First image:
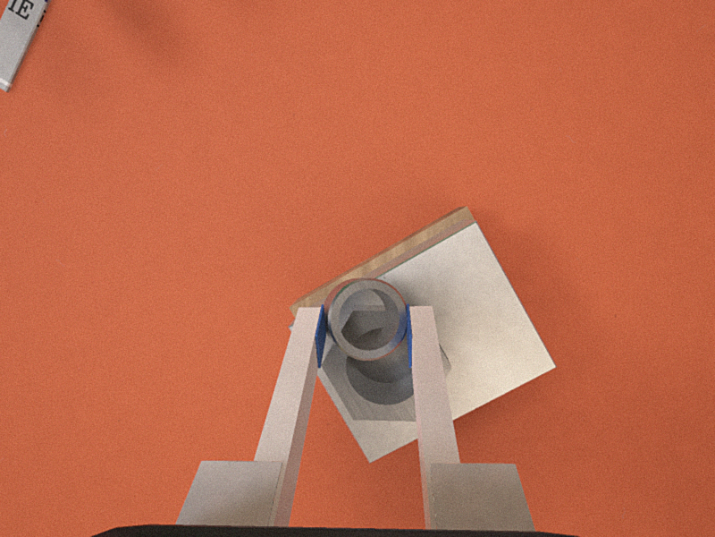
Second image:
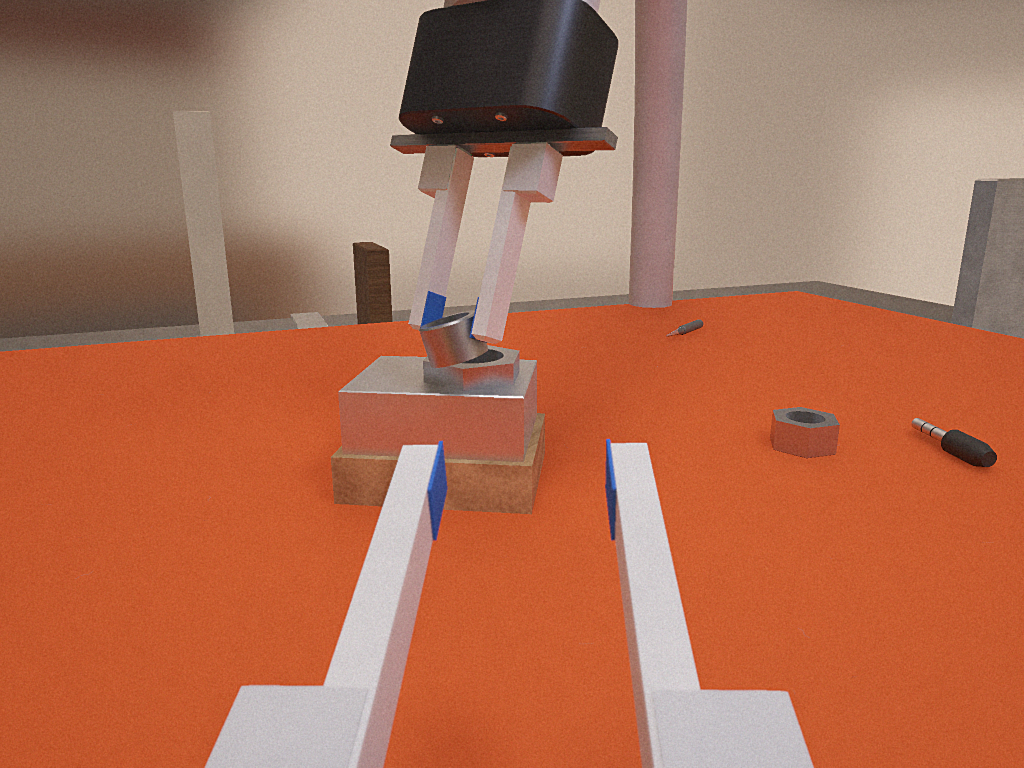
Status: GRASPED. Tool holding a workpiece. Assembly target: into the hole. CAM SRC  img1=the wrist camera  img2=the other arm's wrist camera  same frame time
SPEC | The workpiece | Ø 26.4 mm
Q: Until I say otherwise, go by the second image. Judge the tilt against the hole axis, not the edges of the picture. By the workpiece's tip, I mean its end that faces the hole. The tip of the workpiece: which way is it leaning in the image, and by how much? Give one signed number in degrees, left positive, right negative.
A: -16°

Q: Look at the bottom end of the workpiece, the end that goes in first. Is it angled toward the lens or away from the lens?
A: toward

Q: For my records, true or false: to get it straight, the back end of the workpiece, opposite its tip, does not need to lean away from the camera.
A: True

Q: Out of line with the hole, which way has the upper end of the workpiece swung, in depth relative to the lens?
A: Away from the lens

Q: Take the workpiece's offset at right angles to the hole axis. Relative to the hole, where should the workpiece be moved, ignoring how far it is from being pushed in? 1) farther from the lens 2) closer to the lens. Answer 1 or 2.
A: 1

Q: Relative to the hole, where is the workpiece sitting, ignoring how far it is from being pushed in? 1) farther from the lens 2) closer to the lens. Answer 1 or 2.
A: 2

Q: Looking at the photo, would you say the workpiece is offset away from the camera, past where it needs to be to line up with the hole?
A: No

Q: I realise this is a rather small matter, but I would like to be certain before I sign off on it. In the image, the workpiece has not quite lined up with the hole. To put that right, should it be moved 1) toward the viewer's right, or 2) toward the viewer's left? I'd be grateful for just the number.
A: 1
